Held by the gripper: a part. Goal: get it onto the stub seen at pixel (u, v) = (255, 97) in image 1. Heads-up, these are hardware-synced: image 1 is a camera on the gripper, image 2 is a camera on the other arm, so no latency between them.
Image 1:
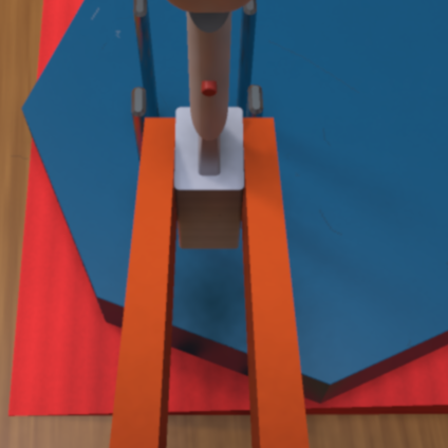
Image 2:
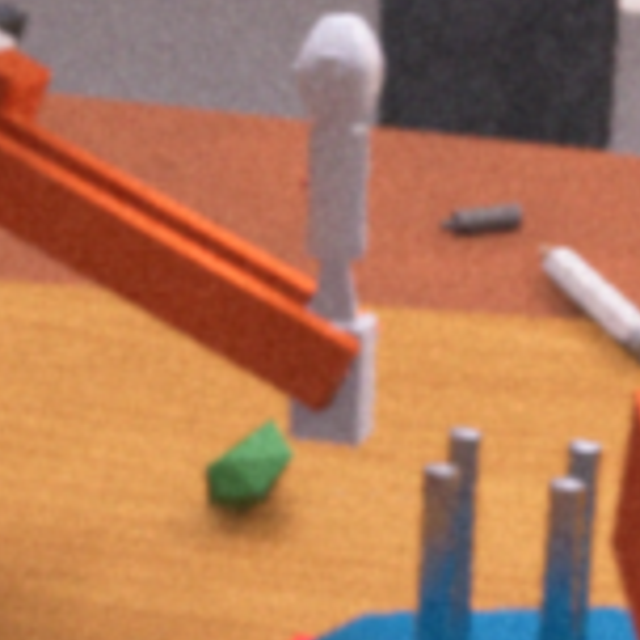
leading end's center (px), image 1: x=209, y=211
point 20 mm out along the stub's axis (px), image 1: x=263, y=15
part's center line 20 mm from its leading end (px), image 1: x=209, y=142
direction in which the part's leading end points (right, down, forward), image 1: [0.00, 0.47, 0.88]
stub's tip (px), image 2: x=440, y=465
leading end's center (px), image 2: x=330, y=435
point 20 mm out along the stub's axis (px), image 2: x=446, y=336
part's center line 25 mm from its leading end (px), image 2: x=334, y=279
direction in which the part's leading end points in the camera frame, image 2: [0.00, 0.94, 0.35]
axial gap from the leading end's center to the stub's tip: 0 mm
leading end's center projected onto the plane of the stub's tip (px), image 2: x=330, y=436
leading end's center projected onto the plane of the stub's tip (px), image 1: x=209, y=212

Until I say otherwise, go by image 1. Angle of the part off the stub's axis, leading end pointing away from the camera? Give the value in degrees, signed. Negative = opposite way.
0

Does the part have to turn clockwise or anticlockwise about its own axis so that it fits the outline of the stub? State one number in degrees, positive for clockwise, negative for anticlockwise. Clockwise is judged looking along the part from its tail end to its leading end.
-1

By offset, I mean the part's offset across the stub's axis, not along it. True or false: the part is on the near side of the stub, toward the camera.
True

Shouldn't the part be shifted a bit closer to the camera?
No

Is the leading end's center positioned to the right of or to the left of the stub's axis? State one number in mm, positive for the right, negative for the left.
-6

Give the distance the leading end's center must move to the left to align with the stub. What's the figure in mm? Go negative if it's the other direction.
-6

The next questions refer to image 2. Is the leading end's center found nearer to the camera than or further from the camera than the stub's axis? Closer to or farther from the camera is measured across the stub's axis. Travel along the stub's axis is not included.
further
